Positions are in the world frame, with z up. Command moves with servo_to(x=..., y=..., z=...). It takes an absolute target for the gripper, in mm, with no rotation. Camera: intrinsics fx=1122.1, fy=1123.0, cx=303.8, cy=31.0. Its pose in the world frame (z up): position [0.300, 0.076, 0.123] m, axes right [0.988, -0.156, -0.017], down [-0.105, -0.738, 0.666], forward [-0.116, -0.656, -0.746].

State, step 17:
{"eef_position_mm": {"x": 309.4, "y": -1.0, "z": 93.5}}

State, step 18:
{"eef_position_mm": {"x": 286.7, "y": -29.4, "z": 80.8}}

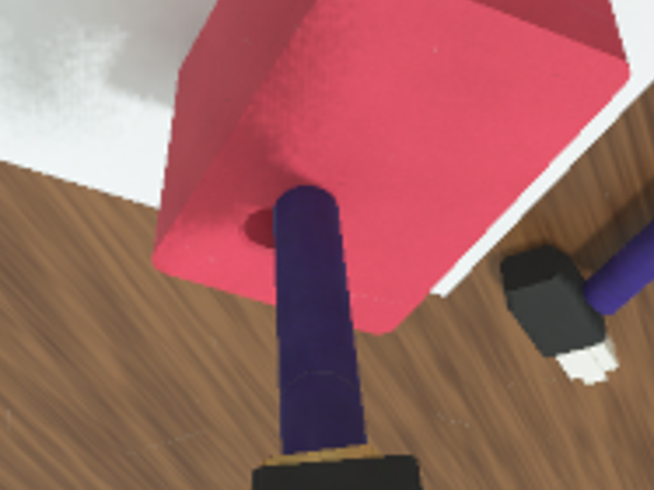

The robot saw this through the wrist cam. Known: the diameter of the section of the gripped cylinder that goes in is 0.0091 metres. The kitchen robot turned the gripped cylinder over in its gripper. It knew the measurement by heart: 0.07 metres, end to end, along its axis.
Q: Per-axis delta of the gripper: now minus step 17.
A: {"x": -22.7, "y": -28.4, "z": -12.7}
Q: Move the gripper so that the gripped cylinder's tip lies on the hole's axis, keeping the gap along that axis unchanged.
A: servo_to(x=281.6, y=-34.8, z=80.8)
